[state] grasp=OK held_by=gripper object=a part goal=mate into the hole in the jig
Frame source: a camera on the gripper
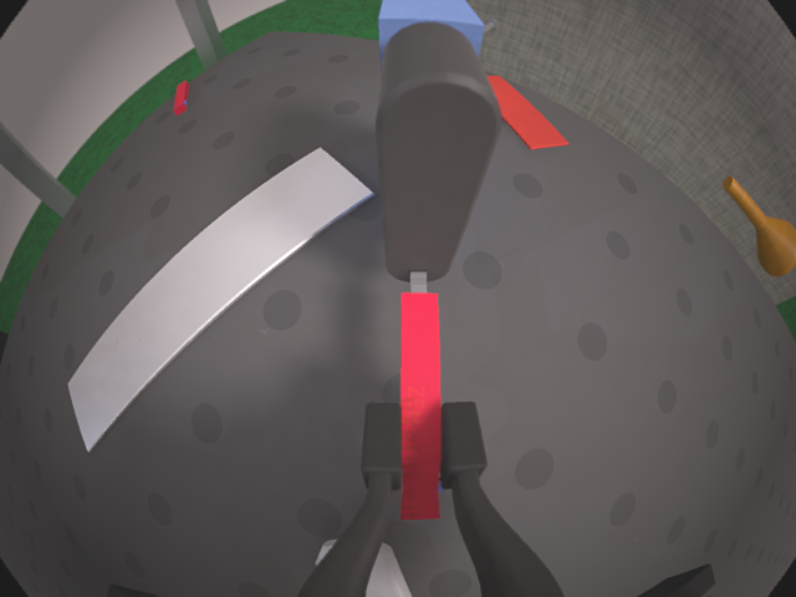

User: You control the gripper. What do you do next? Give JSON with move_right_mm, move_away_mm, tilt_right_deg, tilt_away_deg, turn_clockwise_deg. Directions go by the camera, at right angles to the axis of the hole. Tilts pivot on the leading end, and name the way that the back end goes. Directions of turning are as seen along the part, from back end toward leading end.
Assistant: {"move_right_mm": -0.1, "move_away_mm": 0.0, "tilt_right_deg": 0, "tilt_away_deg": 0, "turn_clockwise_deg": 0}
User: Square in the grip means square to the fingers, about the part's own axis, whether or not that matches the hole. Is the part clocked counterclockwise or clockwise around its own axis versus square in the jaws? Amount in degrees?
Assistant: Hard to tell from this view: somewhere between 6 degrees clockwise and 31 degrees counterclockwise. A closer look or another angle would help.
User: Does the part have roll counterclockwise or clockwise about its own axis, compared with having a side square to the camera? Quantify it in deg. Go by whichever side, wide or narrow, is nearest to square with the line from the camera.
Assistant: Can't tell exactly from this view: somewhere between 35 degrees clockwise and 3 degrees counterclockwise. I'd look again from closer, or from another side.
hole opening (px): (417, 272)
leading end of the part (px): (418, 273)
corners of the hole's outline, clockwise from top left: (409, 270), (426, 270), (425, 275), (409, 274)
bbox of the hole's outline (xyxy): [409, 270, 426, 275]
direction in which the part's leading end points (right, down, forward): [0.00, -0.94, 0.33]
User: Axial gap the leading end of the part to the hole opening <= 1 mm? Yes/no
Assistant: yes
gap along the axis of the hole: 0.2 mm
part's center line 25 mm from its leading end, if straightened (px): (419, 378)
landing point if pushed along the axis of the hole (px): (418, 272)
